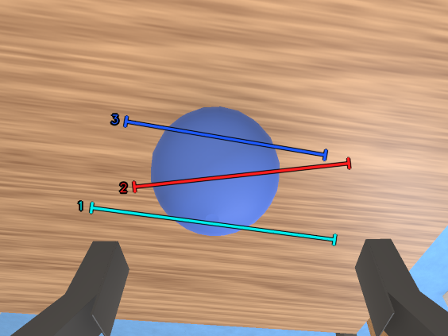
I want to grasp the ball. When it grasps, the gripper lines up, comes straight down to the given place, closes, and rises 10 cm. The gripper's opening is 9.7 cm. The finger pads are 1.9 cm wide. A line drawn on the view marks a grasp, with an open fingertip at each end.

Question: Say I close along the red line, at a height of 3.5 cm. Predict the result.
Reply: It's held firmly, and lifts cleanly.
